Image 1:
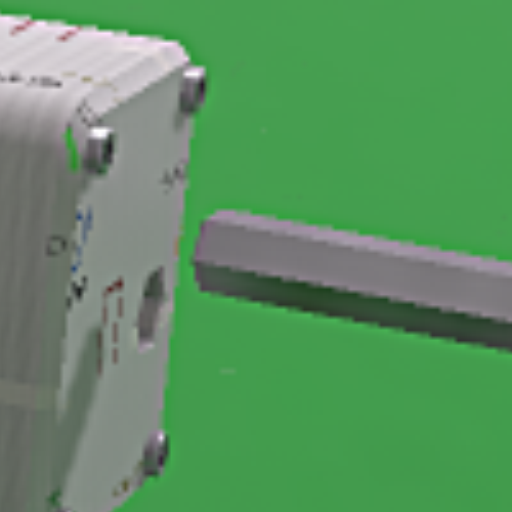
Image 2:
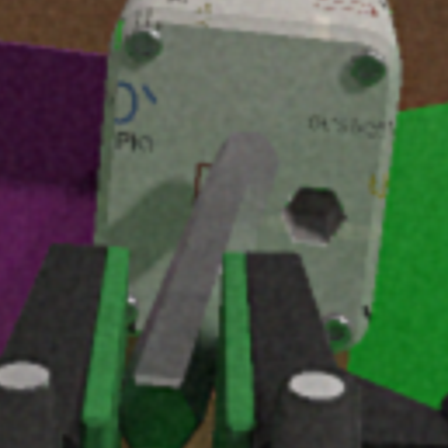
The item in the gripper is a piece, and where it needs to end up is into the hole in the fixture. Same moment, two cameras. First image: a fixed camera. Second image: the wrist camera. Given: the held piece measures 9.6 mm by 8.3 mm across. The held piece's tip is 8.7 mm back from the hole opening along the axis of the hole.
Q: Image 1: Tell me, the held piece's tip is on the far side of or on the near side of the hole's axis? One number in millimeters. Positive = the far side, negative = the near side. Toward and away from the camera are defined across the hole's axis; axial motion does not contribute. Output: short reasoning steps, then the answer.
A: Image 1: leading end at [205, 248], hole at [151, 310]
Image 2: leading end at [247, 157], hole at [313, 215]
Let g be the gap along the axis, d the offset away from image 1's camera, and s the offset downward in image 1
s ≈ -7.8 mm
In image 1 it looks 4.7 mm out along the axis: 0.96 g + 0.27 d = 4.7
In image 2 it looks -9.6 mm across the axis (right is positive): 0.92 d - 0.39 s = -9.6
Solving: g = 8.8 mm, d = -13.7 mm
Answer: -13.7

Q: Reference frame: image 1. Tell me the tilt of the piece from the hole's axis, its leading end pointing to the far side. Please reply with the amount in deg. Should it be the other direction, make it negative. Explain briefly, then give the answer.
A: If it were straight, the piece would be seen about 75° from end-on
It's seen about 71° from end-on
Its rear end leans 75 - 71 = 4° to the near side, so its leading end points to the far side
Answer: 4

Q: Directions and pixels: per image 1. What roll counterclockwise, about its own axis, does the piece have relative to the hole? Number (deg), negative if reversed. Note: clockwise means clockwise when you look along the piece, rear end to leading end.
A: 2

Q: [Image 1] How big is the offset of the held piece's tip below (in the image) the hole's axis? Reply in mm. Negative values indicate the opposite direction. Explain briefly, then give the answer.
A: Leading end at [205, 248], hole at [151, 310]
Gap along the axis ≈ 8.7 mm
Pushed straight in, it lands at [130, 235]
Its miss has a component of 69.7 px toward the top of the picture
Scale that way ≈ 8.92 px/mm
Offset = 69.7 / 8.92 = 7.8 mm
Answer: -7.8
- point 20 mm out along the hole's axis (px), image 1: [321, 340]
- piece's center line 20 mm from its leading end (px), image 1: [378, 282]
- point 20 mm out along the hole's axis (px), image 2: [314, 265]
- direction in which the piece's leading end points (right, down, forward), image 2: [0.07, -0.26, 0.96]
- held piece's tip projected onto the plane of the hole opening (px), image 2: [249, 139]
